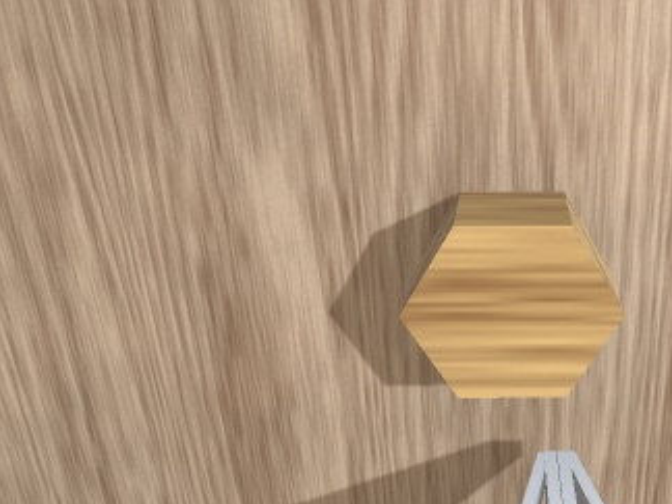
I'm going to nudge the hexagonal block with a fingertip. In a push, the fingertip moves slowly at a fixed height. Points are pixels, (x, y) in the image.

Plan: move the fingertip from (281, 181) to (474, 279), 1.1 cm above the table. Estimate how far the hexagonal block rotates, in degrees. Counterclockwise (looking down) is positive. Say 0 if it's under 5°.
0
